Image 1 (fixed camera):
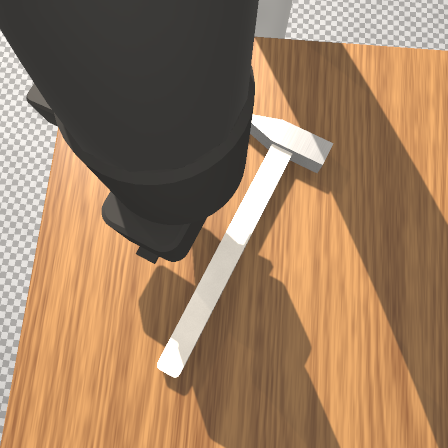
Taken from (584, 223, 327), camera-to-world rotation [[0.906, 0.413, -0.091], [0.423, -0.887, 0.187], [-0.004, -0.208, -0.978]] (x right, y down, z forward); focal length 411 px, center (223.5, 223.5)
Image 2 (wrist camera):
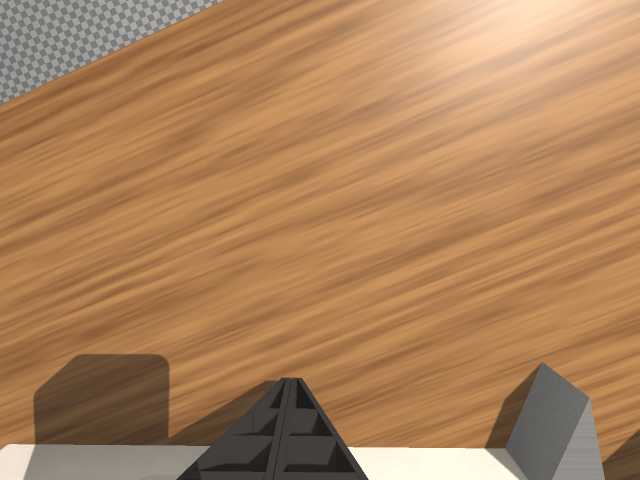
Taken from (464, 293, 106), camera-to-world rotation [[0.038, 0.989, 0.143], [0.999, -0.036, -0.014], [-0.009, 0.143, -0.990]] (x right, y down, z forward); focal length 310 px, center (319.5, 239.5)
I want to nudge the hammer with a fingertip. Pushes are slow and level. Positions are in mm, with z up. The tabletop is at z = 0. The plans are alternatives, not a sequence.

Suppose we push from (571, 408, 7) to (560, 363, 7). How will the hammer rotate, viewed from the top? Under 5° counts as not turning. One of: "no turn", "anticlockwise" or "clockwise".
anticlockwise

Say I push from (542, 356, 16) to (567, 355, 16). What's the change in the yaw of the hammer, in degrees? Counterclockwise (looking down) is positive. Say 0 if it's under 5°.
0

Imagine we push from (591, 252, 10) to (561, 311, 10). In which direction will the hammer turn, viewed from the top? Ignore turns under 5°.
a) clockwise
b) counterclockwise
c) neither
a

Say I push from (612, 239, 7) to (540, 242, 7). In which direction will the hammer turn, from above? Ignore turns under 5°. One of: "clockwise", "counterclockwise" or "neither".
clockwise

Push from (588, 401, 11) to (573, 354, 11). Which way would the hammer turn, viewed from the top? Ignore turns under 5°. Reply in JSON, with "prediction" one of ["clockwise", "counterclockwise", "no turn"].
{"prediction": "no turn"}

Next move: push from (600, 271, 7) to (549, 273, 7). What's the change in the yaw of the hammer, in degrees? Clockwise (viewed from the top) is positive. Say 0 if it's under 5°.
21

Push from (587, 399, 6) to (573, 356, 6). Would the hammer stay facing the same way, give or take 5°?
Yes.

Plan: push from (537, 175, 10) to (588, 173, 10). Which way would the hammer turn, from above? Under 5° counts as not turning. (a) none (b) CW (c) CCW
c

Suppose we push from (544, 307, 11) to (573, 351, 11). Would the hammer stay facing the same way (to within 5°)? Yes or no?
No

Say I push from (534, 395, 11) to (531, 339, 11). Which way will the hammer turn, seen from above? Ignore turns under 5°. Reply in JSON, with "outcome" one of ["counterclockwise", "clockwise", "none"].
{"outcome": "counterclockwise"}

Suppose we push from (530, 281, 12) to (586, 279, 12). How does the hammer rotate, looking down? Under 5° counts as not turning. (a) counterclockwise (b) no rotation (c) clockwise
a
